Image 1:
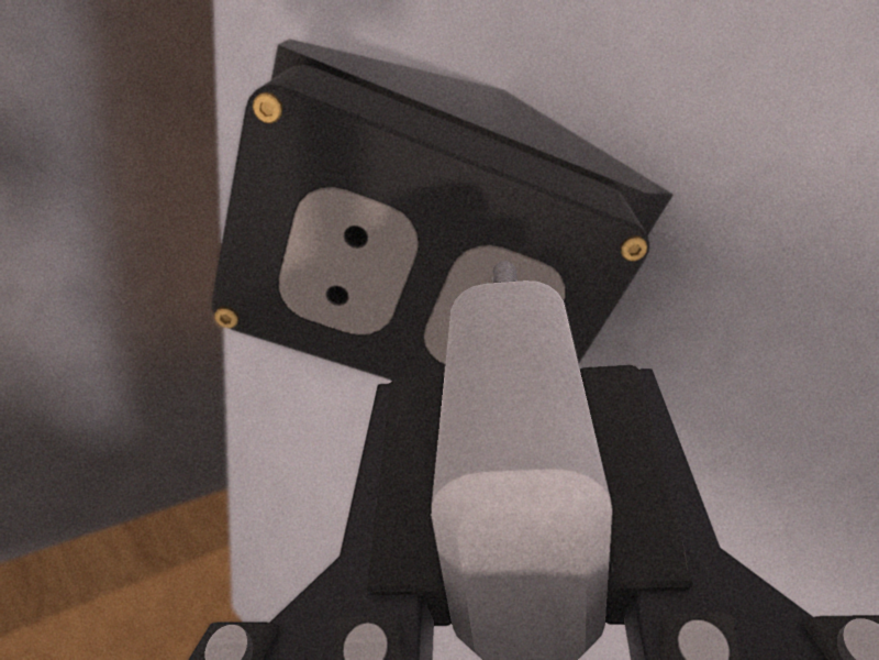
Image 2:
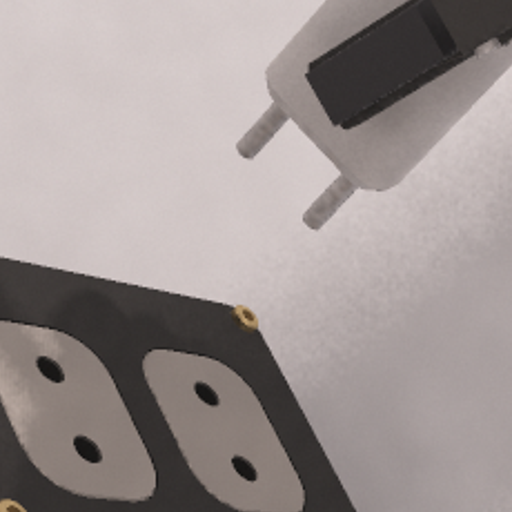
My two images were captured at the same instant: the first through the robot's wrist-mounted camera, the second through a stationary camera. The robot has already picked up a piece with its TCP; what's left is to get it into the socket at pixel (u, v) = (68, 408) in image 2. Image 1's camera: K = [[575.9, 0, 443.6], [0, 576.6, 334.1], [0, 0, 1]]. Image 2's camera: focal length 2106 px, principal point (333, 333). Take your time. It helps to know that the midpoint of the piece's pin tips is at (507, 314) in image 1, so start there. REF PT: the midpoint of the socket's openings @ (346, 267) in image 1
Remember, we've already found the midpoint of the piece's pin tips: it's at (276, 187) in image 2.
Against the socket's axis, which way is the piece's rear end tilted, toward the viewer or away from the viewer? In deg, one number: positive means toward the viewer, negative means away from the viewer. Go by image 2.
1.2

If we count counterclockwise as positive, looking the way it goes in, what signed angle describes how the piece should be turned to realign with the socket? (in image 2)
-27.3°

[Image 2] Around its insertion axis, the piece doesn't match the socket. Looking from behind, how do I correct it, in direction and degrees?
Clockwise by 27.3°

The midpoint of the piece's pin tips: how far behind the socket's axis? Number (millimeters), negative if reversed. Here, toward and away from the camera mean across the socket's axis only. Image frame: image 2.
42.0

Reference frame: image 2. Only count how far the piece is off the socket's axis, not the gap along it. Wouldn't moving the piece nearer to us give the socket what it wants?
Yes

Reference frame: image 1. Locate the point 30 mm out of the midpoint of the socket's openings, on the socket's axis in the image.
(323, 327)

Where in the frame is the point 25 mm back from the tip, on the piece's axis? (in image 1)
(512, 394)

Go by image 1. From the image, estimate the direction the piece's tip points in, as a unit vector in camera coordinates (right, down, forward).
[0.06, -0.54, 0.84]

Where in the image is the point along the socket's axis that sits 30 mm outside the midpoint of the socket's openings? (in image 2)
(167, 305)

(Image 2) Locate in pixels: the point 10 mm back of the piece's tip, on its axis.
(308, 153)

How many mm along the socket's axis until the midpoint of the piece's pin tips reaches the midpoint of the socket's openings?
42.9 mm

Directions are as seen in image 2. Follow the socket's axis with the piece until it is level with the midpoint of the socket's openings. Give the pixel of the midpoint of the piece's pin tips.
(143, 327)

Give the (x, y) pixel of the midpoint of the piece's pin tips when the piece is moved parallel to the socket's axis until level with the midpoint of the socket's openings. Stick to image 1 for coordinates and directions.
(497, 227)
